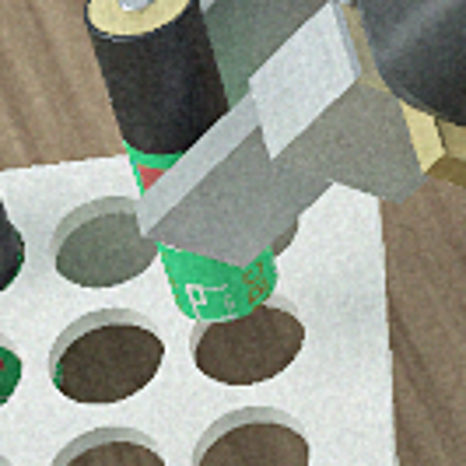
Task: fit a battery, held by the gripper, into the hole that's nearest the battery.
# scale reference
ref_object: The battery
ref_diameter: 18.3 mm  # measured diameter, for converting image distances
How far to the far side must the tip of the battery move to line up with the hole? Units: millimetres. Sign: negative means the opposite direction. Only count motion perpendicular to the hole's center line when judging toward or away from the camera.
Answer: 0.7

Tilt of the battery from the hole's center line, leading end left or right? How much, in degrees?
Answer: 1 degree right

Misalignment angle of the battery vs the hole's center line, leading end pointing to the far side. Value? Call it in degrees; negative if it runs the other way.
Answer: -12

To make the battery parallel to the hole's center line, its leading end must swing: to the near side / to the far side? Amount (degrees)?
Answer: 12 degrees to the far side

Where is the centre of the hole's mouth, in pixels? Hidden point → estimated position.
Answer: (247, 336)

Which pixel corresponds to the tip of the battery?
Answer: (226, 286)

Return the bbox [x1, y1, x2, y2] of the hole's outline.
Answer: [189, 288, 304, 385]

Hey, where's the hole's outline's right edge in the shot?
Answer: (303, 319)

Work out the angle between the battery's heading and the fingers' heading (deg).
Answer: 50

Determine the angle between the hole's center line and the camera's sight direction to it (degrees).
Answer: 35

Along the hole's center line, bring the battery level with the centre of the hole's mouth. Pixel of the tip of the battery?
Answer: (241, 341)
